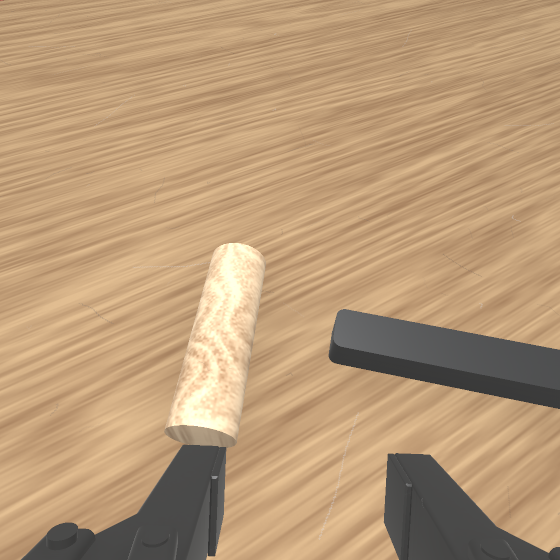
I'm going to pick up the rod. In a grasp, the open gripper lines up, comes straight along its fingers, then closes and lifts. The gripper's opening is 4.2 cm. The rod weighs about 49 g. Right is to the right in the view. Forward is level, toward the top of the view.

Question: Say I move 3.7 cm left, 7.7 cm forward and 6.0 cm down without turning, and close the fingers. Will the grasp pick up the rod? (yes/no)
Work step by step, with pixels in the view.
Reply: Open fingertips: (171, 334) and (257, 338)
Their height above the table: 2.4 cm
Way in: clear.
The fingers overlap it by 1.8 cm from their tips.
Width at the pads: 3.1 cm
Once gripped, the pads press on it about 10° from head-on.
Weight: about 49 g
Center of mass: (222, 336)
The pads can hold that.
Answer: yes
